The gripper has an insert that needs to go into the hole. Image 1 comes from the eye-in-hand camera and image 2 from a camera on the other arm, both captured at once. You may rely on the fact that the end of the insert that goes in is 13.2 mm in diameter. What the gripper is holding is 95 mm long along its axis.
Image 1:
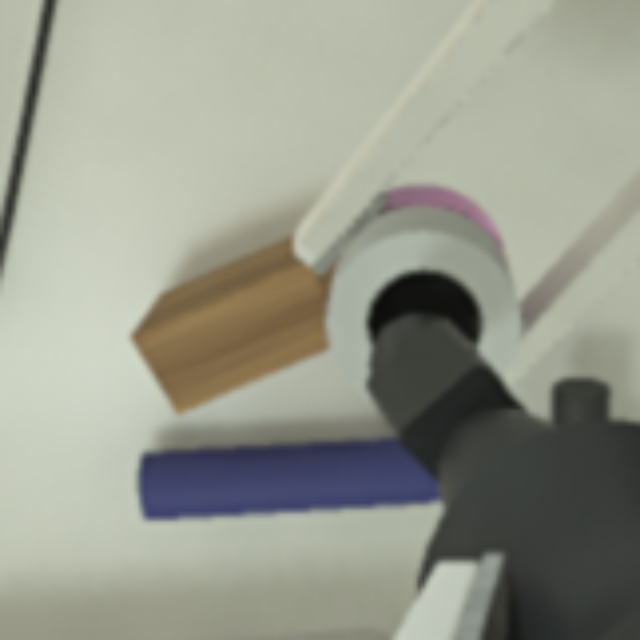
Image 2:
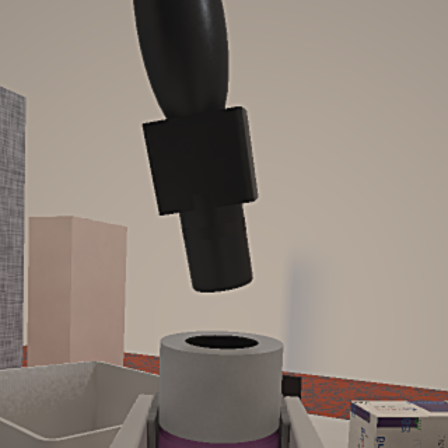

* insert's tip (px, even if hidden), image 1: [418, 360]
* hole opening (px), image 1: [425, 324]
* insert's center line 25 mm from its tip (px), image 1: [470, 428]
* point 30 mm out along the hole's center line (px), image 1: [426, 394]
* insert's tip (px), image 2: [223, 284]
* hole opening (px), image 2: [221, 341]
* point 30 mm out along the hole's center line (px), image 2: [226, 198]
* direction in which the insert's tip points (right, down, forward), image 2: [0.15, 0.95, 0.29]
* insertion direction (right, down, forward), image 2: [-0.04, 0.99, 0.15]
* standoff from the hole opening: 12.1 mm
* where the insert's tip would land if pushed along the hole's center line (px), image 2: [221, 340]
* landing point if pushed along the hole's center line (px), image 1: [418, 333]
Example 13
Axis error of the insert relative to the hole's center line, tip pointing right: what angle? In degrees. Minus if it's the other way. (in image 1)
-13
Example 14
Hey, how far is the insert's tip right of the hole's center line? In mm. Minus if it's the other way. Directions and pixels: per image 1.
-1.0
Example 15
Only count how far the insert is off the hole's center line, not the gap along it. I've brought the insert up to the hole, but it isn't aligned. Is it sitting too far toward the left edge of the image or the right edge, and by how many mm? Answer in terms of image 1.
The left edge, 1.0 mm
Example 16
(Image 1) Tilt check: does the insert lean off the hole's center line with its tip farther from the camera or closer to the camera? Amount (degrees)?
2° closer
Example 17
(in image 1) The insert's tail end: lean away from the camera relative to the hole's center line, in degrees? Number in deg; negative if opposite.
2
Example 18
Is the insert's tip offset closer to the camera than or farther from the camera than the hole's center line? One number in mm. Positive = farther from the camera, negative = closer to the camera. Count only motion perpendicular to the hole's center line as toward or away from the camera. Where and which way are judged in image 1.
1.3
